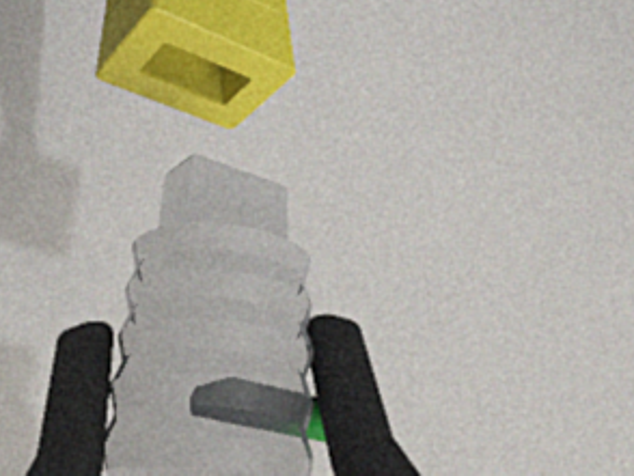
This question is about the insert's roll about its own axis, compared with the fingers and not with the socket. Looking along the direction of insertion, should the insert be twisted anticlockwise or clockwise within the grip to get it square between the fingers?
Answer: anticlockwise

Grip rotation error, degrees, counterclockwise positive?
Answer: -29°

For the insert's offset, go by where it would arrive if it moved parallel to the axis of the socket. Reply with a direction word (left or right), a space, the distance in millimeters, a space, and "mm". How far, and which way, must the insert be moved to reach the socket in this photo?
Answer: left 5.3 mm

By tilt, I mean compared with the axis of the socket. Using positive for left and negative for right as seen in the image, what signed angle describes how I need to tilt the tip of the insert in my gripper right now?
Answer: 5°

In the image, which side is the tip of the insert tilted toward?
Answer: Right

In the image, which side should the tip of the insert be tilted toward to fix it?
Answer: Left

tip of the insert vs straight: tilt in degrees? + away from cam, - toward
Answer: -7°
